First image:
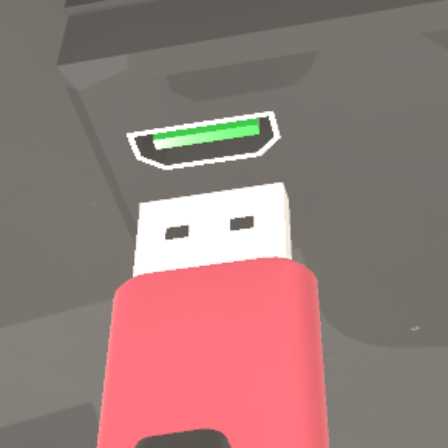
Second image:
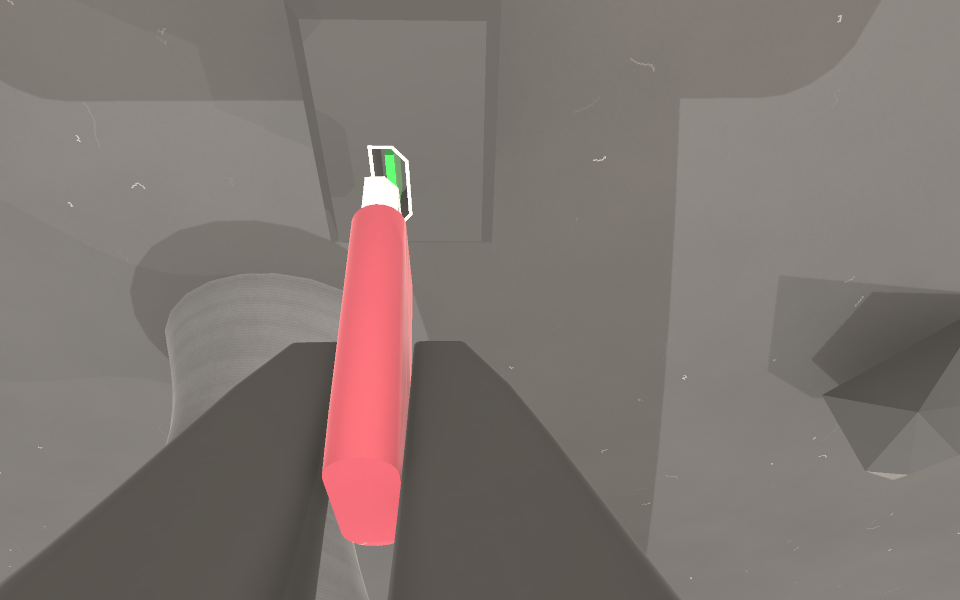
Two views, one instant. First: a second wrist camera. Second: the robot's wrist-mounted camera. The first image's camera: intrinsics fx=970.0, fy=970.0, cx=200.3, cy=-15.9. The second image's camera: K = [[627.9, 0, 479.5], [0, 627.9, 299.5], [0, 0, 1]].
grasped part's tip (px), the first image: (216, 205)
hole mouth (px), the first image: (205, 142)
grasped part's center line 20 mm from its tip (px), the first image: (212, 405)
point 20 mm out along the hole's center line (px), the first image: (197, 307)
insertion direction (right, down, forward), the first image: [0.04, -0.59, 0.81]
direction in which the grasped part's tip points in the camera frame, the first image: [0.03, -0.63, 0.78]
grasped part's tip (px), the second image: (386, 215)
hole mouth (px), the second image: (391, 188)
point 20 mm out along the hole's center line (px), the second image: (379, 274)
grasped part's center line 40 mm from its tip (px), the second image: (371, 455)
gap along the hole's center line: 8.7 mm
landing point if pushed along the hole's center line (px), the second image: (391, 181)
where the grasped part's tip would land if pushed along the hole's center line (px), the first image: (218, 141)
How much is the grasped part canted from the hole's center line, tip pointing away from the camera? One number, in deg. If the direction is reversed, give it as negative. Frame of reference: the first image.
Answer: -3
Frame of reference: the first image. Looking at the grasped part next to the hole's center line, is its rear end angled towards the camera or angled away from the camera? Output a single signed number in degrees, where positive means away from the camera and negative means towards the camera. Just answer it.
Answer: +3
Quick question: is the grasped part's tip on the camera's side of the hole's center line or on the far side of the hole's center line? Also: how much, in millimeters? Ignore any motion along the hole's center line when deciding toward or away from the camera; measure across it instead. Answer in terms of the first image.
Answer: camera's side, 0.3 mm
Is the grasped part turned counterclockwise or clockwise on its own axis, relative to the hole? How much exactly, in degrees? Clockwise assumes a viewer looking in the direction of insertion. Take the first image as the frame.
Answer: counterclockwise, 1 deg
